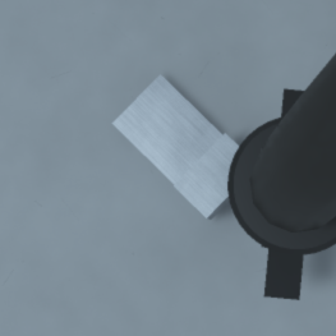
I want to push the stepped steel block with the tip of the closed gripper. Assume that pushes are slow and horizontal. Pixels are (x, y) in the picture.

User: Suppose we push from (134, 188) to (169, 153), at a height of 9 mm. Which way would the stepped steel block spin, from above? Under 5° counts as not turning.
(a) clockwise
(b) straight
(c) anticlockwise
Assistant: a
